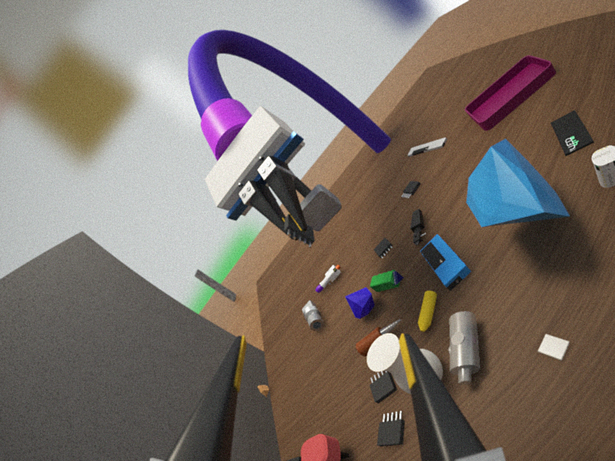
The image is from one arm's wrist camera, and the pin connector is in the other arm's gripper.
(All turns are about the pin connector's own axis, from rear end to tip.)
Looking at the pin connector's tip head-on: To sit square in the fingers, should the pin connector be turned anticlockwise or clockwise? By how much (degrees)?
Clockwise, 6 degrees

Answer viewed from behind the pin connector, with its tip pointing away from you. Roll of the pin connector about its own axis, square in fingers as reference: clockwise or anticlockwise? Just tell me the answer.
Clockwise
